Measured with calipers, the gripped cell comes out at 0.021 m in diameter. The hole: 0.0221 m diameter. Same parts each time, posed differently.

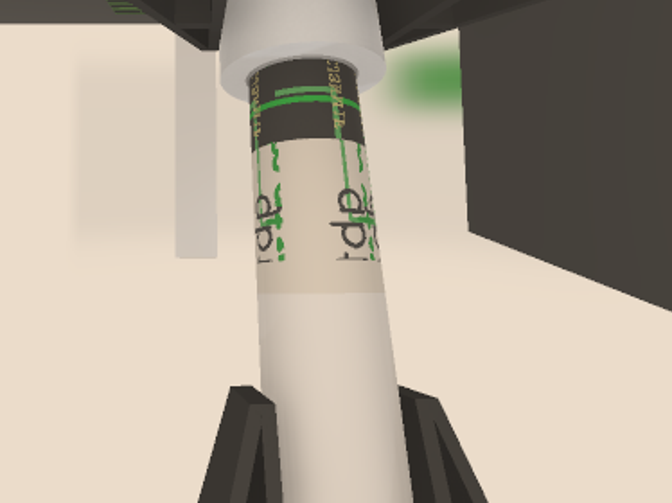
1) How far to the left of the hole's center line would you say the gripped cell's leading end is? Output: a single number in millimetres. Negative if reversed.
0.0

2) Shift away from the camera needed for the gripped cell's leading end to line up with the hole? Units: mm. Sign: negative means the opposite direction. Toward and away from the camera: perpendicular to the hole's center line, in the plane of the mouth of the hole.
0.0

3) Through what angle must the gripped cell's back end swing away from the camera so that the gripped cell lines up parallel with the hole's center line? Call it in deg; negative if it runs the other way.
0.0

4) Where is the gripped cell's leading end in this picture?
x=301, y=79

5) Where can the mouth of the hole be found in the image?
x=301, y=79

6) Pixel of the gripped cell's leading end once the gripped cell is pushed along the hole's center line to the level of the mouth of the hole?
x=301, y=79

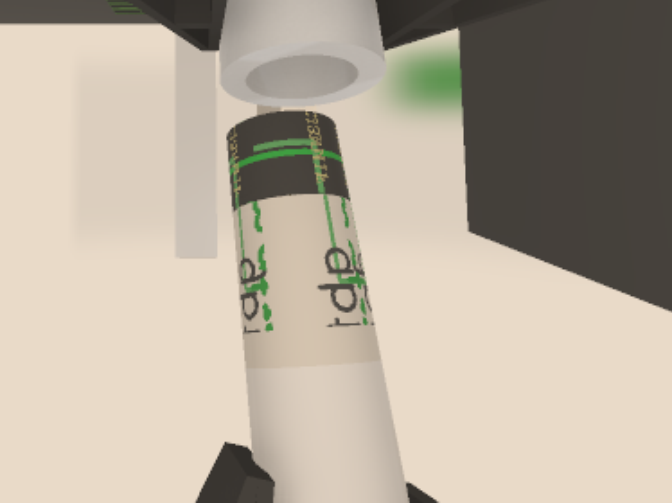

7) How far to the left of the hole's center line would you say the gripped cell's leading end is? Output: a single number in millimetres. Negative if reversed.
4.8

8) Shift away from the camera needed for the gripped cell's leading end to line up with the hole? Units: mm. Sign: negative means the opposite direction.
-0.7

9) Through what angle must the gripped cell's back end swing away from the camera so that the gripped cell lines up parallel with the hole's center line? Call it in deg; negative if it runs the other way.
4.5

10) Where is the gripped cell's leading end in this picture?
x=280, y=132

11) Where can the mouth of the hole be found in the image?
x=301, y=79

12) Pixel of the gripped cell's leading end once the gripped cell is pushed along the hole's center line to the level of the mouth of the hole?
x=277, y=82

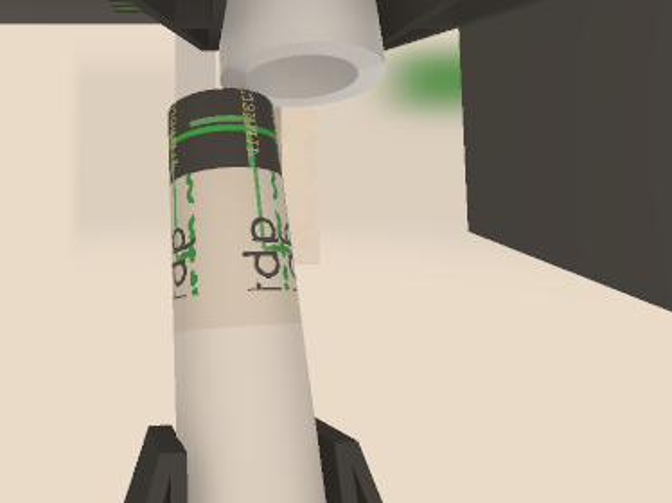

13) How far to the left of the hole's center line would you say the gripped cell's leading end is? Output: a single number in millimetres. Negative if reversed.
16.3

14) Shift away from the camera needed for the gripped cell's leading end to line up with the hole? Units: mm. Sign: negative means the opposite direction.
-1.1

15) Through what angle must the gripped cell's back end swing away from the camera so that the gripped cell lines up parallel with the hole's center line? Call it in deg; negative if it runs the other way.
4.1

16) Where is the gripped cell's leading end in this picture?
x=220, y=110

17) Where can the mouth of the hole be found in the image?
x=301, y=79

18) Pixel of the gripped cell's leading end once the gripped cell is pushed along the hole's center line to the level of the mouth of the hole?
x=219, y=85
